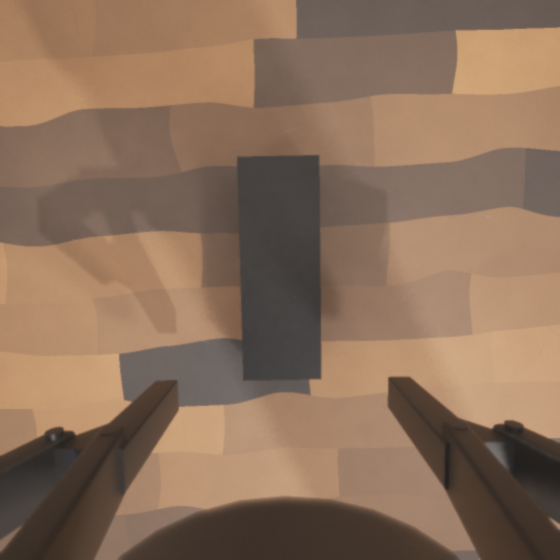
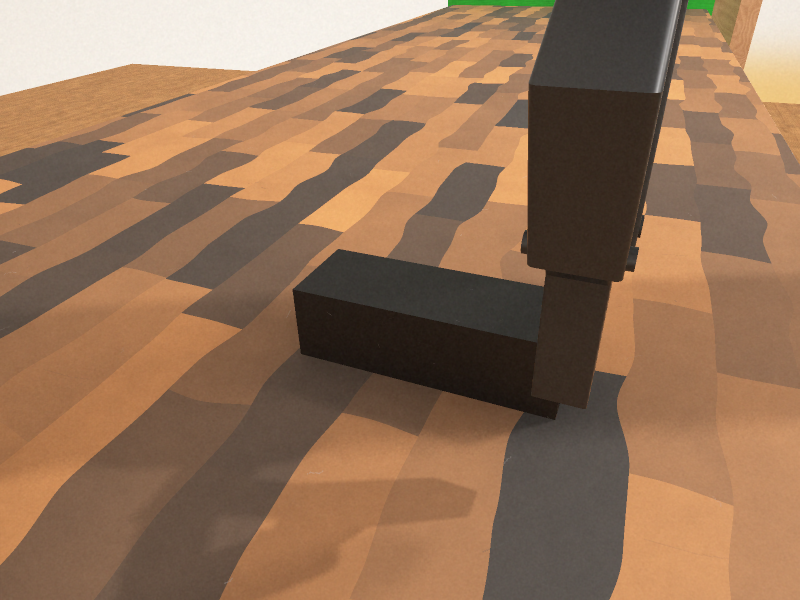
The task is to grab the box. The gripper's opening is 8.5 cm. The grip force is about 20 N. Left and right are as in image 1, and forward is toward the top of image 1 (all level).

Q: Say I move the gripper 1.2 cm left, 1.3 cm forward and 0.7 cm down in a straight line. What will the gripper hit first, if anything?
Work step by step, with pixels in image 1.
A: Path of the gripper's tip: (283, 394) to (254, 356)
Height above the table: 3.7 cm to 3.0 cm
Nothing is in the way.
Answer: Nothing
